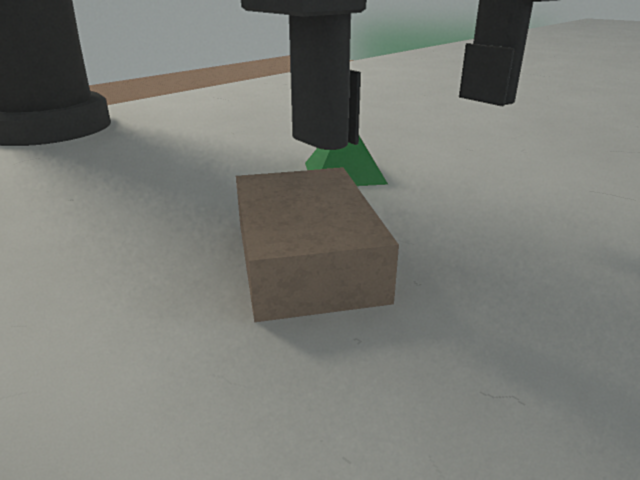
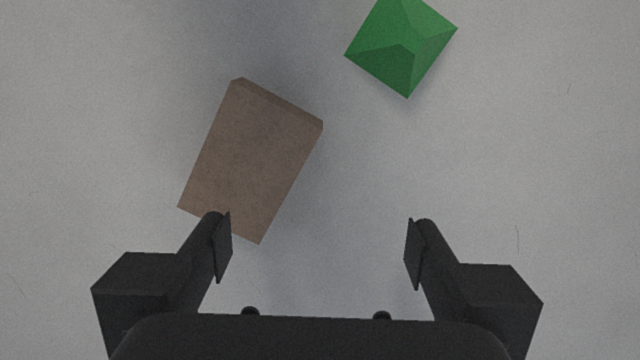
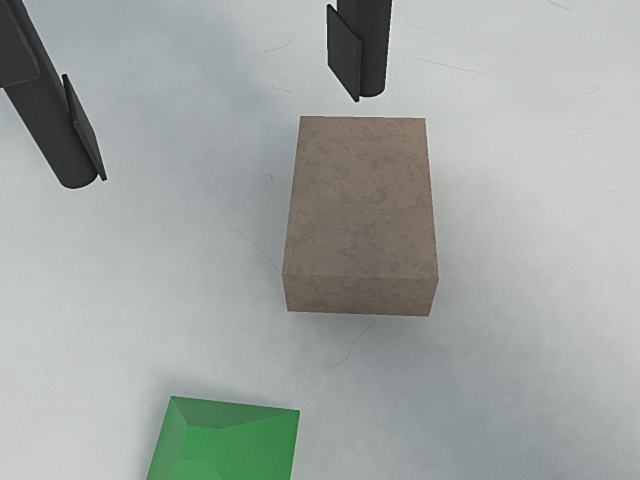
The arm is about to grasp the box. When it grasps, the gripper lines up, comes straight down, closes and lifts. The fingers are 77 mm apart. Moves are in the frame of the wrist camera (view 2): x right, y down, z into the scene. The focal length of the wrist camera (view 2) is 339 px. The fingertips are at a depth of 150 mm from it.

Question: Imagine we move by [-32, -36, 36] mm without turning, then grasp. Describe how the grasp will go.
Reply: It's held firmly, and lifts cleanly.

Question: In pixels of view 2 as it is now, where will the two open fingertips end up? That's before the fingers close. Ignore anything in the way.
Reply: [189, 157] and [330, 162]

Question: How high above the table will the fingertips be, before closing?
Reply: 9 mm

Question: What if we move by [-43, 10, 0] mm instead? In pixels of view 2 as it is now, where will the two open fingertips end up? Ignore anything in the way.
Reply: [134, 255] and [308, 261]

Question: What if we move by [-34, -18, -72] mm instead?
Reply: [3, 201] and [336, 213]

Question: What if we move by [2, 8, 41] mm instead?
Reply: [254, 235] and [390, 240]

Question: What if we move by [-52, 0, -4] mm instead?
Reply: [109, 234] and [288, 240]

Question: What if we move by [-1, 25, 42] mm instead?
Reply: [249, 266] and [385, 270]

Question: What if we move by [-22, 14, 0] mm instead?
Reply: [182, 265] and [356, 271]

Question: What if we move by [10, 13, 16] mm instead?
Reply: [259, 254] and [416, 259]
